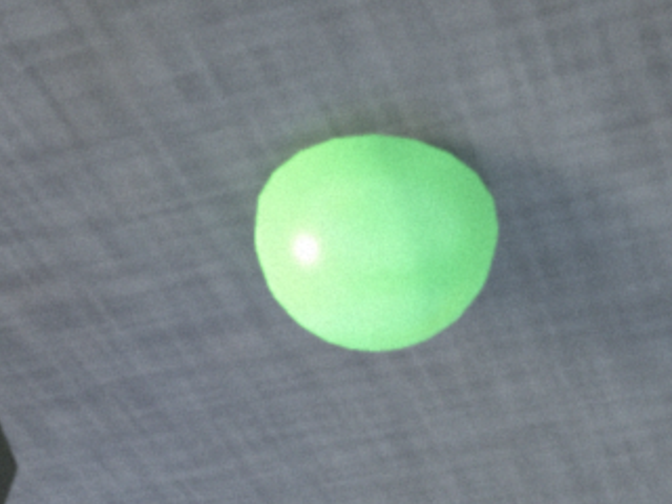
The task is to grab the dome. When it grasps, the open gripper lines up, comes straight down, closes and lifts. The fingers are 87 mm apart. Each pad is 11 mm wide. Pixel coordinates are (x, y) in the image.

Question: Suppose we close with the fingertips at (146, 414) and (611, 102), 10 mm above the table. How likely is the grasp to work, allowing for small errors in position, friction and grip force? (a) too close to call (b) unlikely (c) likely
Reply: a
